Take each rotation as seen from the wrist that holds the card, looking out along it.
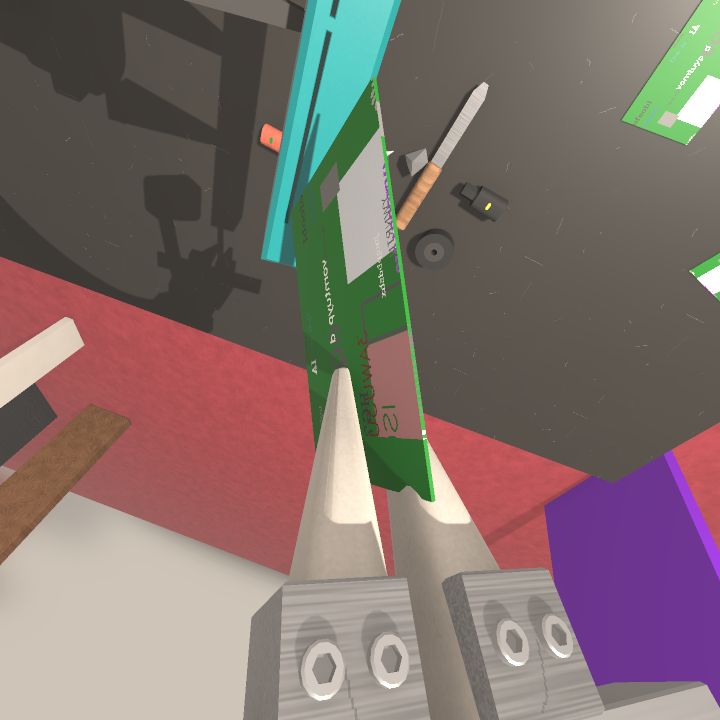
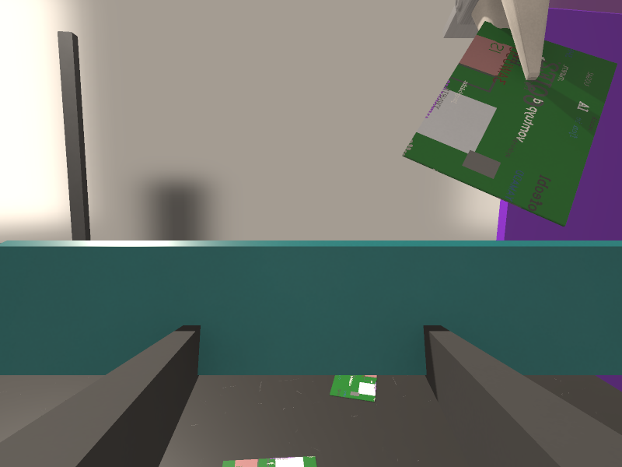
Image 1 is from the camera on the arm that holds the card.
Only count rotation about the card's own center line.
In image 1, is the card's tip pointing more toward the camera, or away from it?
away

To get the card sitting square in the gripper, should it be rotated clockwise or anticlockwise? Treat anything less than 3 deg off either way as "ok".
anticlockwise
